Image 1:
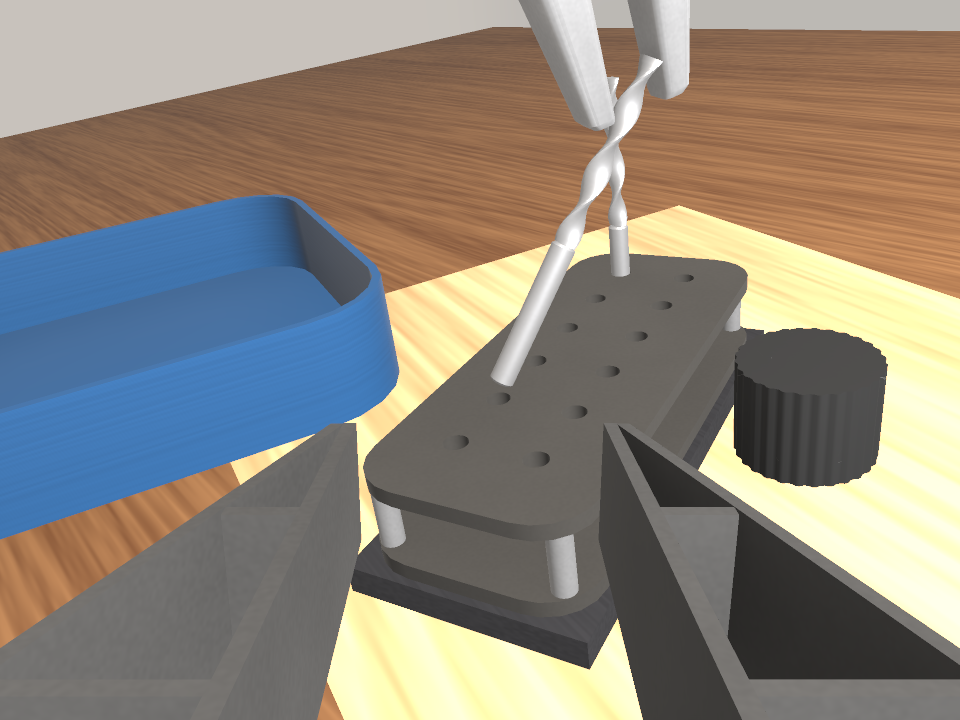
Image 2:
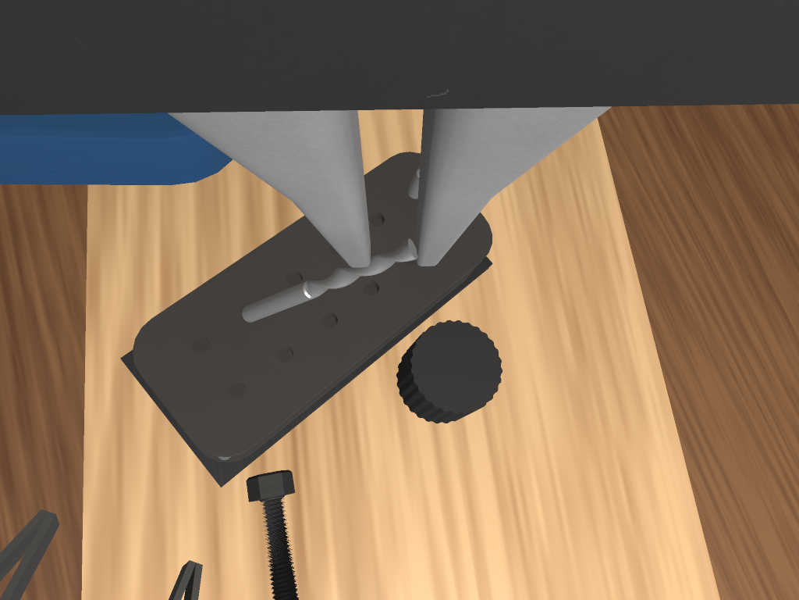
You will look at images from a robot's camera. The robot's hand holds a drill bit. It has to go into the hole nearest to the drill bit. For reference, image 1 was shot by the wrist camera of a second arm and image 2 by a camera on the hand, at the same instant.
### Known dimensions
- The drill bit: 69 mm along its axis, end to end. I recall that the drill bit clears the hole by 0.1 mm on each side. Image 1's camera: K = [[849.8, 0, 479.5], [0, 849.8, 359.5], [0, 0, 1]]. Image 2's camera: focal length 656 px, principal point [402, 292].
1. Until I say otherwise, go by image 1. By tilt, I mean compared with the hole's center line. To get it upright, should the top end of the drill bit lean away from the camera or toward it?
toward

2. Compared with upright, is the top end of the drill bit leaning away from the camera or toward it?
away

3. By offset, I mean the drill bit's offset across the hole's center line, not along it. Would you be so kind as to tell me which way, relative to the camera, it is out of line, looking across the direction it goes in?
Toward the camera

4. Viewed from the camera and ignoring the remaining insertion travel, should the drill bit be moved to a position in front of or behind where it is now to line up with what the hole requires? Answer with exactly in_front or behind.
behind

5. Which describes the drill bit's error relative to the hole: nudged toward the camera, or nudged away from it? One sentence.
It's nudged toward the camera.

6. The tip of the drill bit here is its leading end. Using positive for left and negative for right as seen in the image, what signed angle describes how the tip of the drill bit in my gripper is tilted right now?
31°

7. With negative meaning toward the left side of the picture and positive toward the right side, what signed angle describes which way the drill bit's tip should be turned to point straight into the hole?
+31°

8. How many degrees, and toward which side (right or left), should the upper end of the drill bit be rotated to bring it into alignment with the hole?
31° to the left

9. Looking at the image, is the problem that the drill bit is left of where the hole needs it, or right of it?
It's right of it.

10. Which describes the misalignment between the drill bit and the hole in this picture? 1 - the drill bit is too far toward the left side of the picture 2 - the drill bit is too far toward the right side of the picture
2

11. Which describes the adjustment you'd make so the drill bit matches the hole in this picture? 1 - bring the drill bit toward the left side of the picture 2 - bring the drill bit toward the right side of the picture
1
